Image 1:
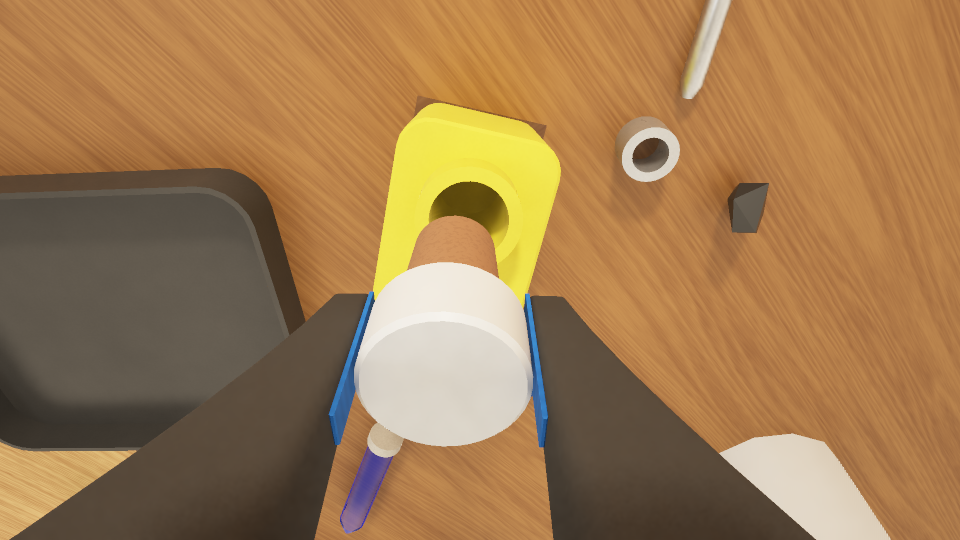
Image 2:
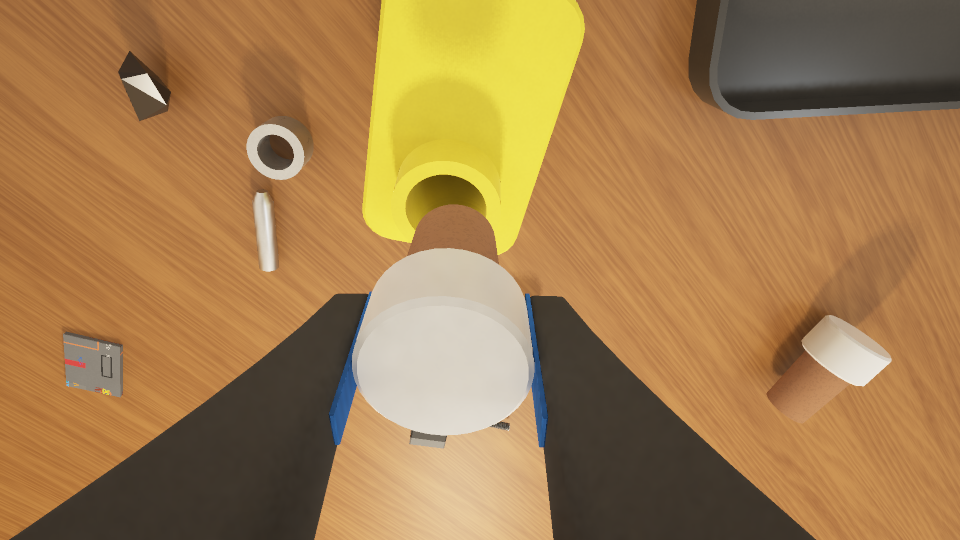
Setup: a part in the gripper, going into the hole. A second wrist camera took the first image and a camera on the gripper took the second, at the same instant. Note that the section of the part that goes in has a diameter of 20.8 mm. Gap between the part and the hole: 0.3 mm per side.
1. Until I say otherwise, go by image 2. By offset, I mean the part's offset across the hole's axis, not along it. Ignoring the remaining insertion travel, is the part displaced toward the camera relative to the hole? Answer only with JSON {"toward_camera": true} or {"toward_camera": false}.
{"toward_camera": true}

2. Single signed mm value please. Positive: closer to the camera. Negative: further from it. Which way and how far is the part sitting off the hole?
3

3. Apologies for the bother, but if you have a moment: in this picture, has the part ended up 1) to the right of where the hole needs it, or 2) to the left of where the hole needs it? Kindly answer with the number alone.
1

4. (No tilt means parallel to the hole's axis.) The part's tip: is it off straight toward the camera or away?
Away, by 9°.
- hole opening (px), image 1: (468, 221)
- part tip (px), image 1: (454, 252)
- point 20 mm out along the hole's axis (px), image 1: (468, 246)
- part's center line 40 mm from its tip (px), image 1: (445, 365)
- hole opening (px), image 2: (445, 210)
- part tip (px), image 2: (454, 242)
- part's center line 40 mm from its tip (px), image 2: (444, 353)
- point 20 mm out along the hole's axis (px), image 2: (440, 257)
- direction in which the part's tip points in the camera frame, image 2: [0.01, -0.52, 0.85]
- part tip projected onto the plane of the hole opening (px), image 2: (458, 202)
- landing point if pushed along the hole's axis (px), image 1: (456, 230)

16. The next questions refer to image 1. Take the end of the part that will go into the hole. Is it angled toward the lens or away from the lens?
Toward the lens

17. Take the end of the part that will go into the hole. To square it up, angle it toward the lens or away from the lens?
Away from the lens

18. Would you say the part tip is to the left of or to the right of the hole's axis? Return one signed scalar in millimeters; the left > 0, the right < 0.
+3

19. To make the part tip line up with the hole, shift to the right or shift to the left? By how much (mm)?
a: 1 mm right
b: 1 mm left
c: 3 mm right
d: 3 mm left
c
